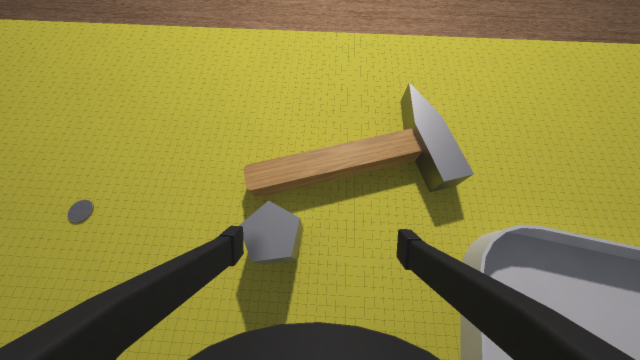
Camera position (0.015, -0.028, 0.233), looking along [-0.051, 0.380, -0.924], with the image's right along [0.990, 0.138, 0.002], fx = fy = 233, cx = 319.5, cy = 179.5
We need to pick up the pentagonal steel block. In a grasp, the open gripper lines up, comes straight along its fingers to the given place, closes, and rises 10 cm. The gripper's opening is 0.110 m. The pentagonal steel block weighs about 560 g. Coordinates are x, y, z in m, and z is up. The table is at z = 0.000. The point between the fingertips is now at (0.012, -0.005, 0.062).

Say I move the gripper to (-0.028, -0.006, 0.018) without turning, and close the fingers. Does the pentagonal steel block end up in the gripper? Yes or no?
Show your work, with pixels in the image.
Open fingertips: (214, 242) and (336, 245)
Their height above the table: 0.018 m
Way in: clear.
The fingers overlap it by 0.030 m from their tips.
Width at the pads: 0.046 m
Once gripped, the pads press on it about 20° from head-on.
Weight: about 560 g
Center of mass: (274, 235)
The pads can hold that.
Answer: Yes

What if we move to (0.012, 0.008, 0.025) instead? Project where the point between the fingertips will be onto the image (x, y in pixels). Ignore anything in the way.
(322, 232)

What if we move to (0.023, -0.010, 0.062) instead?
(335, 250)
